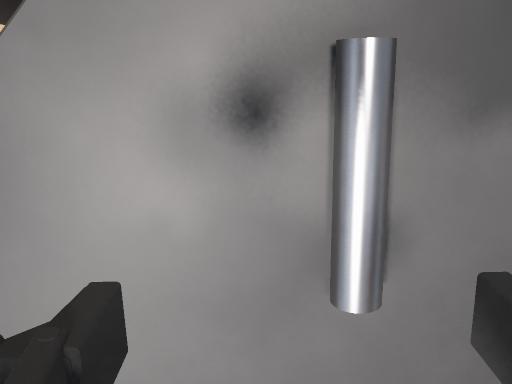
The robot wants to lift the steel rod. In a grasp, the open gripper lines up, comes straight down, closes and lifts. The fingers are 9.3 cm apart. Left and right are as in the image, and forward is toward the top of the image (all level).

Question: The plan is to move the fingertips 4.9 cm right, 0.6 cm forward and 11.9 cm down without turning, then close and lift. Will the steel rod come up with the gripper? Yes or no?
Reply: Yes
